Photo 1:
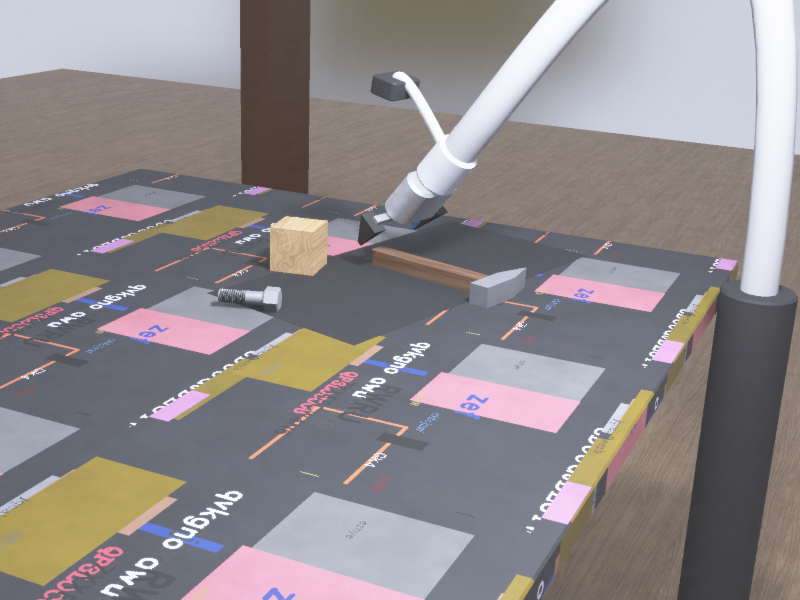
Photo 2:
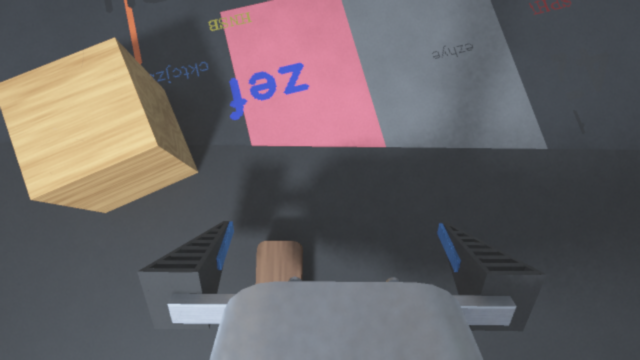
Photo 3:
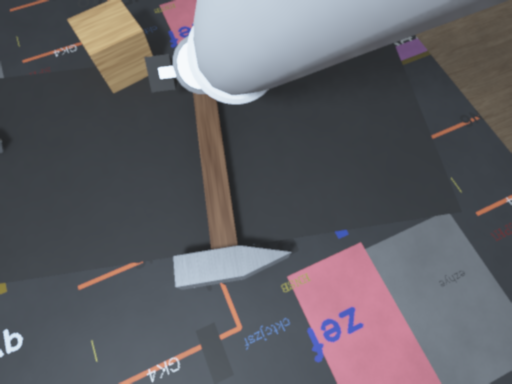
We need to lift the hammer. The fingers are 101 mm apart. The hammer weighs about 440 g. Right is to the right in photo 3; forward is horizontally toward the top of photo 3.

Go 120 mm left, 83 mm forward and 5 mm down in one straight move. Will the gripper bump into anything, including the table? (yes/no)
yes
